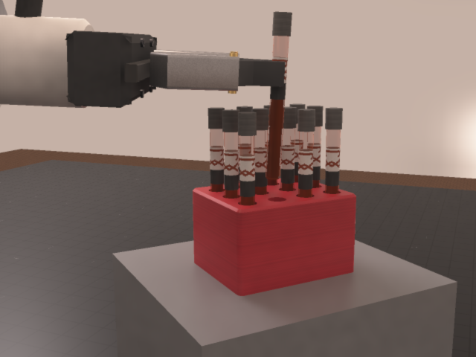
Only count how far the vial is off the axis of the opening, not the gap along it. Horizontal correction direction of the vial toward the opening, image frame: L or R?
R
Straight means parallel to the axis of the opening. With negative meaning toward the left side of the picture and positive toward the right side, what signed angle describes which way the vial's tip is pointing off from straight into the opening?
-3°
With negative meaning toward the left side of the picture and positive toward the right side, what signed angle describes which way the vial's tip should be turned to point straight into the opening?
+3°
